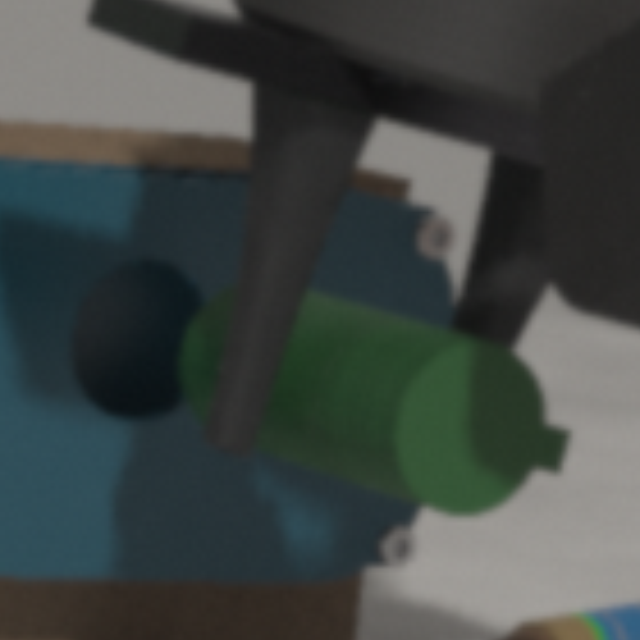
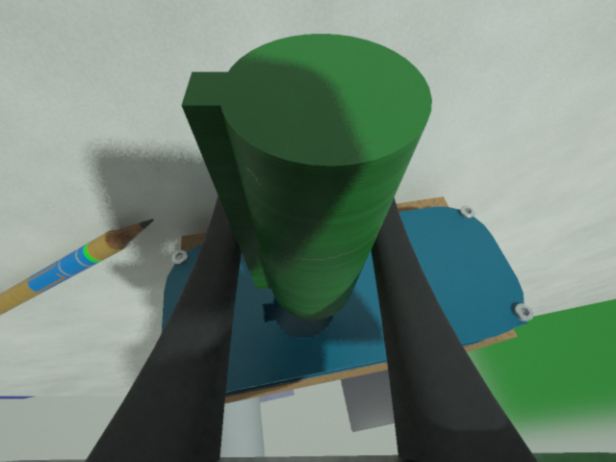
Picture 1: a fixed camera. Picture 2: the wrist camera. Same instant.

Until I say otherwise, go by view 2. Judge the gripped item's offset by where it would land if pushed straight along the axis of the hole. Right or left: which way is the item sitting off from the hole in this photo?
right
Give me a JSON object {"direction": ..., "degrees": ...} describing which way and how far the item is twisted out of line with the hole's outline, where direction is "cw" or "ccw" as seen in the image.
{"direction": "cw", "degrees": 10}
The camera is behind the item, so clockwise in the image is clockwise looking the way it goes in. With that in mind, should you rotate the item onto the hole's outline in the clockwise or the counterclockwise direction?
Rotate it in the counterclockwise direction.
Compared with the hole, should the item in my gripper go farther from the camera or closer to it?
It should go farther from the camera.
